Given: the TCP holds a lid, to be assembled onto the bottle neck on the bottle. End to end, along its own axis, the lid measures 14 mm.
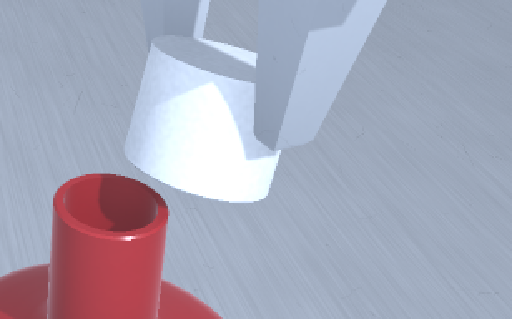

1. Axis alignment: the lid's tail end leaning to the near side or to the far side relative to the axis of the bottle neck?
Far side

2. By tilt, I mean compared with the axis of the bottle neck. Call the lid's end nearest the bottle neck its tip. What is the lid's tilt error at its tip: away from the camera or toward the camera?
The tip is off by 12° toward the camera.

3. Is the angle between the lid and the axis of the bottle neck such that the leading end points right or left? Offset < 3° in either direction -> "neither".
Left

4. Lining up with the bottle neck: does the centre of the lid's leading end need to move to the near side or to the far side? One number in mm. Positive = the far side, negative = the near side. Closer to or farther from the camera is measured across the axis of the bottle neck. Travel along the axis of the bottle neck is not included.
-6

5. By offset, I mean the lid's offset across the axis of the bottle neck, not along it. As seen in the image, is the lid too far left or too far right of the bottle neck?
Too far right

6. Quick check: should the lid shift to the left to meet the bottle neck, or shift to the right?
It should shift to the left.

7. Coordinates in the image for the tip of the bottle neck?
[110, 203]

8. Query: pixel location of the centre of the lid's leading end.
[194, 170]

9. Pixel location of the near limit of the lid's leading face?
[196, 197]

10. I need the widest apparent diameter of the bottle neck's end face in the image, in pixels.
116

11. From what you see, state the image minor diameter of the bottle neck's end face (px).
64

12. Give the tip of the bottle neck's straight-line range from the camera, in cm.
11.9 cm

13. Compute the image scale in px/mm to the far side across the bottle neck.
4.7

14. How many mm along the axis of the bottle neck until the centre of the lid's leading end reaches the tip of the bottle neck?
2 mm
